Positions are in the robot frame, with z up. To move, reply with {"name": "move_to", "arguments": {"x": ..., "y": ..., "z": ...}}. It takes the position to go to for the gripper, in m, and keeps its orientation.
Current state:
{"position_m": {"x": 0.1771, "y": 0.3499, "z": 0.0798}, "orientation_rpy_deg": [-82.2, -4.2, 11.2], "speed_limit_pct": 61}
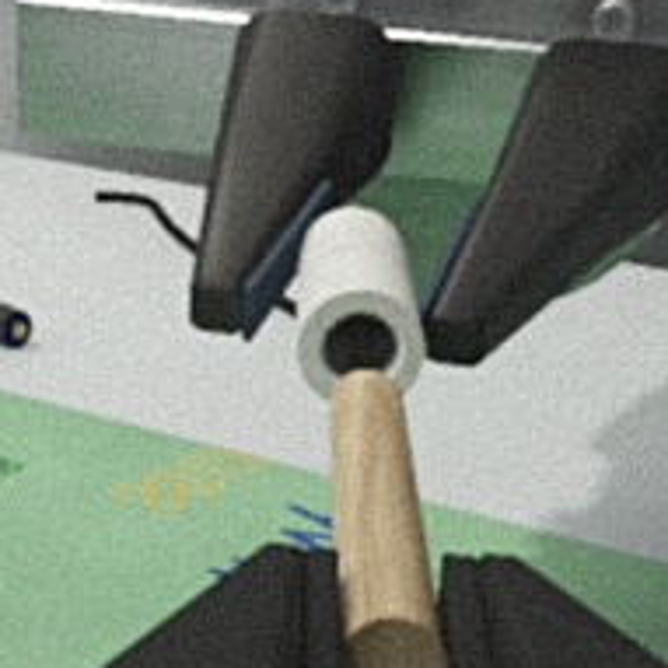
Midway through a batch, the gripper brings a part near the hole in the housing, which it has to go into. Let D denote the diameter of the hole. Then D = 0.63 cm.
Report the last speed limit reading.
61%
